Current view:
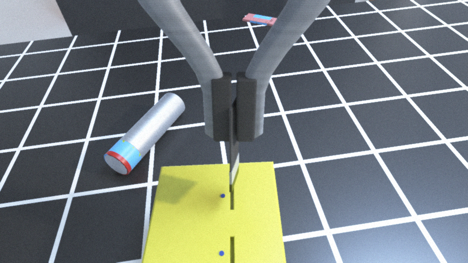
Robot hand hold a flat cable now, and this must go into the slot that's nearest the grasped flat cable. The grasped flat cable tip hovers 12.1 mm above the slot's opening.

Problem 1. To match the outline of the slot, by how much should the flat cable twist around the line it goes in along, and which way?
Anticlockwise, 13°.
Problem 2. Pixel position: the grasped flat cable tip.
[234, 181]
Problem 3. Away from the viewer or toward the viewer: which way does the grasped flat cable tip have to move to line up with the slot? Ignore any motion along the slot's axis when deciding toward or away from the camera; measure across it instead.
Away
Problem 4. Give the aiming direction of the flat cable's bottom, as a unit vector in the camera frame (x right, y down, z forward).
[0.00, 0.86, 0.52]
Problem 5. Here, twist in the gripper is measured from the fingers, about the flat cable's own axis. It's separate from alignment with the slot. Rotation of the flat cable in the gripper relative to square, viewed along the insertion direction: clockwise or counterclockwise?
Clockwise
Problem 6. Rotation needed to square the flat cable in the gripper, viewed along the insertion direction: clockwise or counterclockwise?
Counterclockwise
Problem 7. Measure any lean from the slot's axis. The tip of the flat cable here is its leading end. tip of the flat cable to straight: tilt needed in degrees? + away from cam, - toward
+13°
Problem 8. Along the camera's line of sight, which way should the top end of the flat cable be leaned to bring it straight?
Toward the camera
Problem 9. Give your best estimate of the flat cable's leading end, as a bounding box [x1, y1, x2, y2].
[229, 171, 238, 192]
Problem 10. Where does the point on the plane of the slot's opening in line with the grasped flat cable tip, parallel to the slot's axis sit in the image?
[235, 198]
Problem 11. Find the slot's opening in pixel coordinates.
[231, 195]
